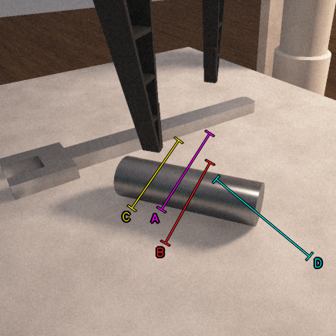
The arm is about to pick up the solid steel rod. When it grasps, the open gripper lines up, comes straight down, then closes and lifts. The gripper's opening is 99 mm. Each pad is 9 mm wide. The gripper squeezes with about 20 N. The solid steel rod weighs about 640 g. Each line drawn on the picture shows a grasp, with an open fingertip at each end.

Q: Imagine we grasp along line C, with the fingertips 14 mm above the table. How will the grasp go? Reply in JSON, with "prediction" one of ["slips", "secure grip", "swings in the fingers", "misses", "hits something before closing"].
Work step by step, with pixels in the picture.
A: Open fingertips: (131, 208) and (178, 140)
Way in: clear.
The fingers overlap it by 18 mm from their tips.
Width at the pads: 32 mm
Once gripped, the pads press on it about 10° from head-on.
Weight: about 640 g
Center of mass: (189, 189), 33 mm horizontally from the middle of where it's gripped
That's more twist than the pads can resist.
Answer: {"prediction": "swings in the fingers"}
